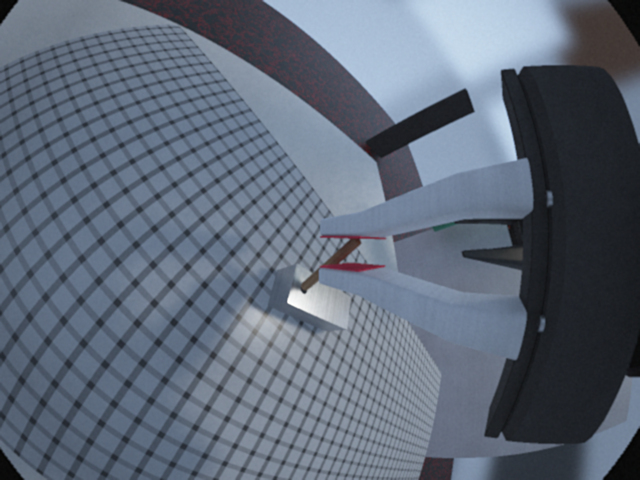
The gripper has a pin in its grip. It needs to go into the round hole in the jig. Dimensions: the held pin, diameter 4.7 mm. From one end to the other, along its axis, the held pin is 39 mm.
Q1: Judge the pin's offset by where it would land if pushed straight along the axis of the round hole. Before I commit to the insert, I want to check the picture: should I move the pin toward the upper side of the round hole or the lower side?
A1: Move it toward the lower side in the picture.
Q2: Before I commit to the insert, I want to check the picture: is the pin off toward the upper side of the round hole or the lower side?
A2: It's off toward the upper side in the picture.
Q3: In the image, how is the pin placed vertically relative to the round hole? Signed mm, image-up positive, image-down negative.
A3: +1 mm
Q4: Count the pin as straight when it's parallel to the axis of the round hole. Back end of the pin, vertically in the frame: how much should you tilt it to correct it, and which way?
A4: 21°, down
